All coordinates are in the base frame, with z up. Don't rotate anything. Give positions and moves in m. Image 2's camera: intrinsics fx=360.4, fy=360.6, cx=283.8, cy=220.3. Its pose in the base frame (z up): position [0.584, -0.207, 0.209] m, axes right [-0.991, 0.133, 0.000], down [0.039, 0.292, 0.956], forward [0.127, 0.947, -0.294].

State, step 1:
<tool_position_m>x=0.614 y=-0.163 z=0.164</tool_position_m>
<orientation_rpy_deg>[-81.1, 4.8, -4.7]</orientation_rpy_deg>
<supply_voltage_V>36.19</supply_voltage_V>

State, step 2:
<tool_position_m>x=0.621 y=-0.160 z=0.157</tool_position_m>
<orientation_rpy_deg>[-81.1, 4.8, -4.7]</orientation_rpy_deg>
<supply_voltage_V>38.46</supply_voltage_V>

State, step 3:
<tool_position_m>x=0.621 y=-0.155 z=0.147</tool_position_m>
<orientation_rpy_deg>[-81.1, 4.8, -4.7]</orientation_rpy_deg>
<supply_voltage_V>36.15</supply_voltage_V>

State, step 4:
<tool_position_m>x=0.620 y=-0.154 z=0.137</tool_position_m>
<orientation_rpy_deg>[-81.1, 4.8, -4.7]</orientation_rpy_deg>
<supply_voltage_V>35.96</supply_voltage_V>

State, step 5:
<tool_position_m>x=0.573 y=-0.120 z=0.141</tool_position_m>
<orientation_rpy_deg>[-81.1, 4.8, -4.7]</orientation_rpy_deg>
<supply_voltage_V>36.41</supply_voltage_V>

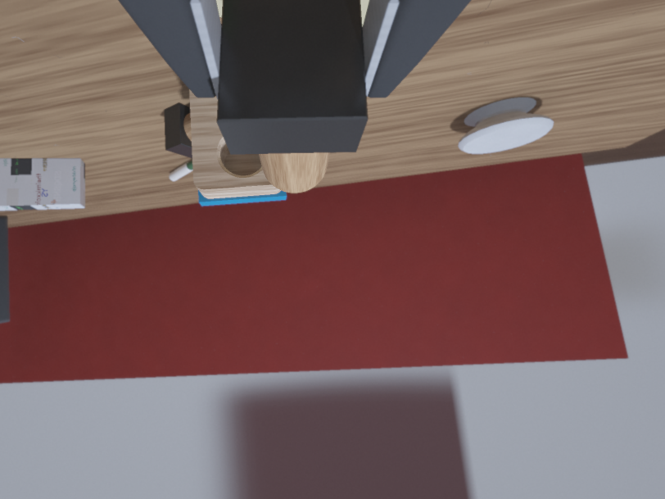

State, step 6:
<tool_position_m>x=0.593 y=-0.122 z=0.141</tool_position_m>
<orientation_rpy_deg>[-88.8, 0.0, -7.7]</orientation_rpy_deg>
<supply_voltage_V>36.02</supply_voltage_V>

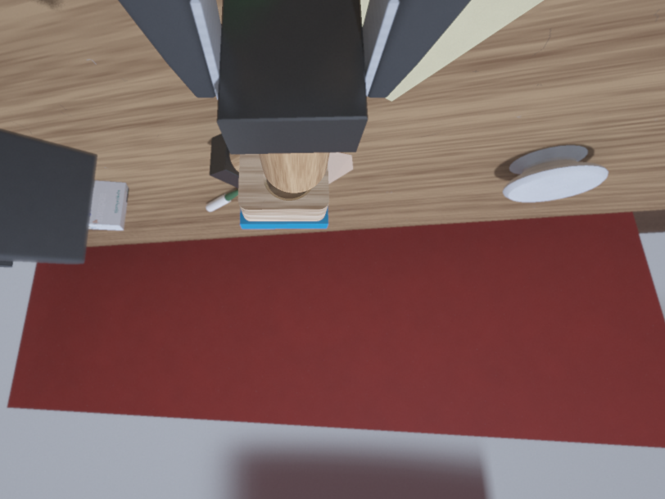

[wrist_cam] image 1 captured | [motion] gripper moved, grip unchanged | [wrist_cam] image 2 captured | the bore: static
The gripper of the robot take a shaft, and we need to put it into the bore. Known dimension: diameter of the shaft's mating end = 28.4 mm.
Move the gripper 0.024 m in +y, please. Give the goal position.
x=0.593 y=-0.098 z=0.141

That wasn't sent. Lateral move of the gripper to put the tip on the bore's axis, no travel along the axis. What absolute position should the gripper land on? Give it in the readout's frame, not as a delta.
x=0.595 y=-0.122 z=0.119
